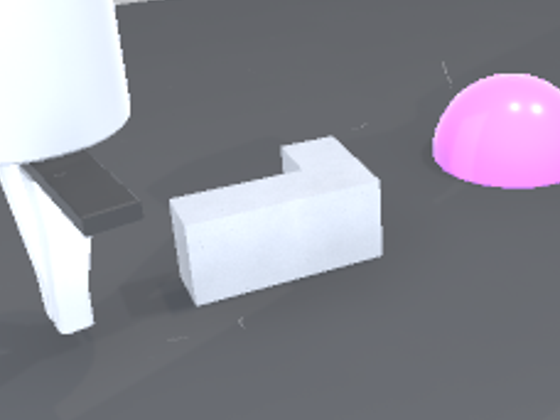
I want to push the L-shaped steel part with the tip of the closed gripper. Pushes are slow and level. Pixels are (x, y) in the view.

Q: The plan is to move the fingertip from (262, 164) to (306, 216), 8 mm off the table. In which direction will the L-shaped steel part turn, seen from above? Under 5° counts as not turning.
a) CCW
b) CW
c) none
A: b
